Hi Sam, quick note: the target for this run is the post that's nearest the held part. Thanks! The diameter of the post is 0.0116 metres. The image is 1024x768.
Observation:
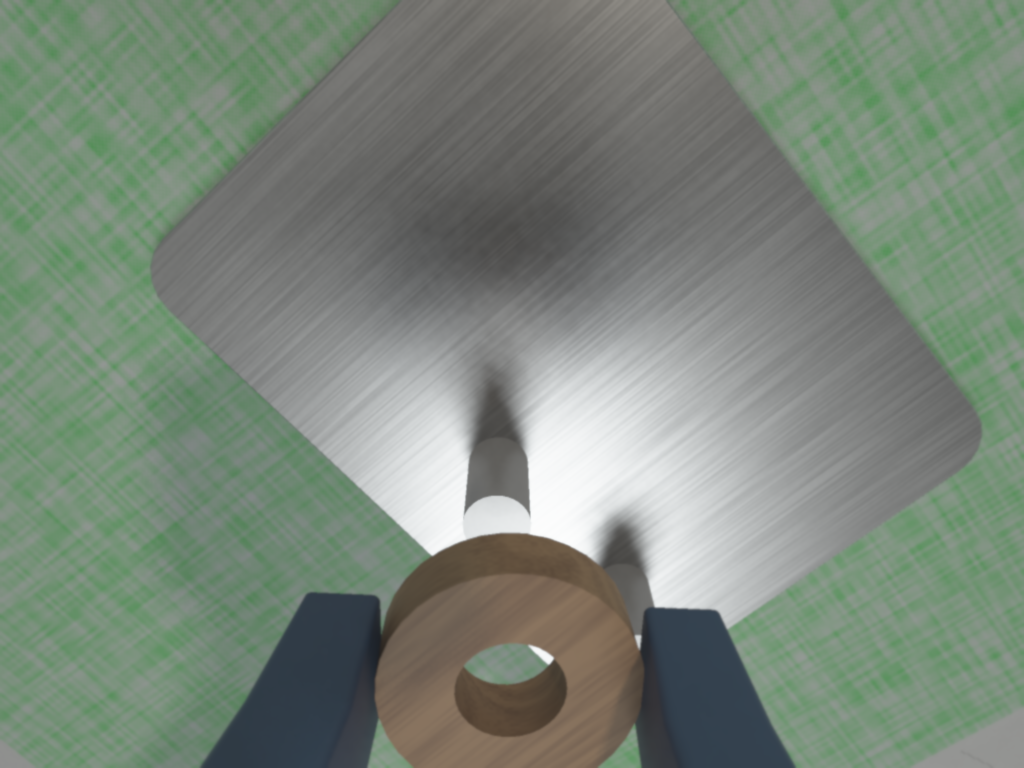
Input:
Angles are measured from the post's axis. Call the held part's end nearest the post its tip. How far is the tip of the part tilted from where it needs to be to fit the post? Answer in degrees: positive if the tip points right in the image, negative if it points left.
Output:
-3°
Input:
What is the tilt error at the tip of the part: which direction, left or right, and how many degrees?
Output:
Left, 3°
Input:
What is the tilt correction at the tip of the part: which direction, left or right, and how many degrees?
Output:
Right, 3°
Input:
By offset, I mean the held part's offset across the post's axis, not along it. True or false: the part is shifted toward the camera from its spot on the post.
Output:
True
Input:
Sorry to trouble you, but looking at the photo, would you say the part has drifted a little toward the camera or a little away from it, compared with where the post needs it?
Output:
toward
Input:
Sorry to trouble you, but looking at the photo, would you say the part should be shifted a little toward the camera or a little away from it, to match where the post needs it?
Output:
away
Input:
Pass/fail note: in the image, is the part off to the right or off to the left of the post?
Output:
Off to the right
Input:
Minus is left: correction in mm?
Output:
-1.7 mm
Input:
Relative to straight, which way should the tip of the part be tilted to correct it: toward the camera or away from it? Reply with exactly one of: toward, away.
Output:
toward
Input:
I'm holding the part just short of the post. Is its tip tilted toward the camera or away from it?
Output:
Away from the camera.
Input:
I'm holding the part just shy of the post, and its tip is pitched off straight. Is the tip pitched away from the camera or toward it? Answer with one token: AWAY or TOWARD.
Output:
AWAY
